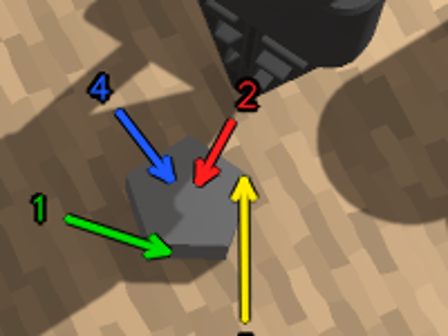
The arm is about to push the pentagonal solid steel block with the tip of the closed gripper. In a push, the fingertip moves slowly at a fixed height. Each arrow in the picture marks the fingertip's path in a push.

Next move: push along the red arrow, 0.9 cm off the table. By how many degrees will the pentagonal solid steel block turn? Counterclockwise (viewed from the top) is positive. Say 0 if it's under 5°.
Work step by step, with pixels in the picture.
The push goes from [231, 122] to [199, 182].
In the picture, it goes mostly down.
The center of mass is at [188, 202].
The push's line passes through the center of mass.
Pushing down, through the center of mass, slides it with almost no turn.
Answer: 0
